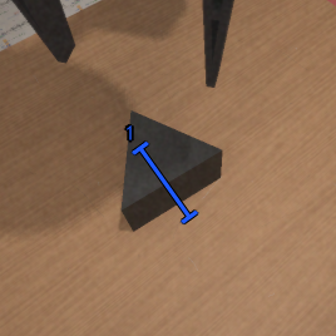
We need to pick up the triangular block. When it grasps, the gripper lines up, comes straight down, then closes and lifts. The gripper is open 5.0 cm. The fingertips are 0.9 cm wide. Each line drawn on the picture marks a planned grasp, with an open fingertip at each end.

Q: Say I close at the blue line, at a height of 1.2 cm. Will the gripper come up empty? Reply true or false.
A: true
